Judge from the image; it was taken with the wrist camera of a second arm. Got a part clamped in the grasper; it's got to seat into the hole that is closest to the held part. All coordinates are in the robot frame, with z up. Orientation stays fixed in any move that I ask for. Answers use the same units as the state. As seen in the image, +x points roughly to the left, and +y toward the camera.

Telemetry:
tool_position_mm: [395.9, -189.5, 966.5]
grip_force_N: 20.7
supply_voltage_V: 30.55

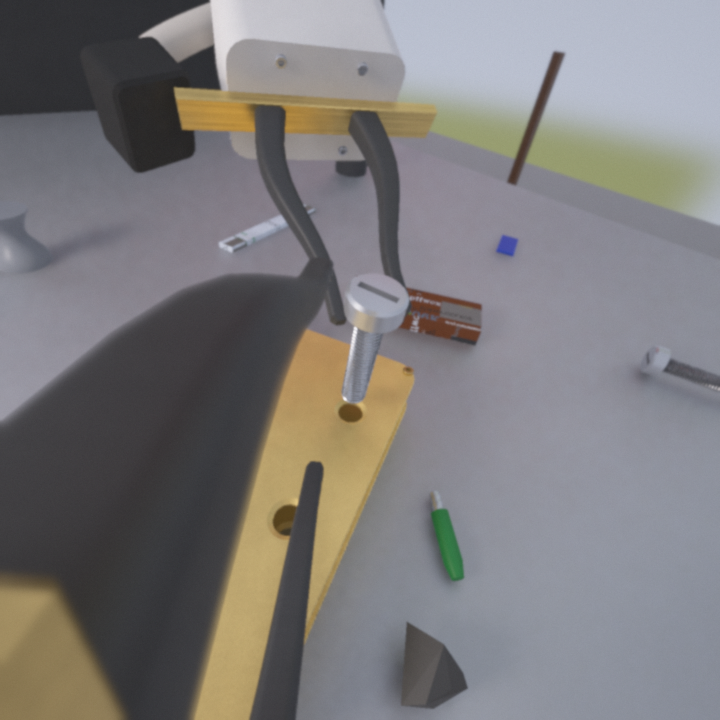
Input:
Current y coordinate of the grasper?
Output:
-189.5

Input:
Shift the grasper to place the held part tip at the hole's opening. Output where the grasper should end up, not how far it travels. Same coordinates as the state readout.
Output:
[396.2, -186.1, 957.5]
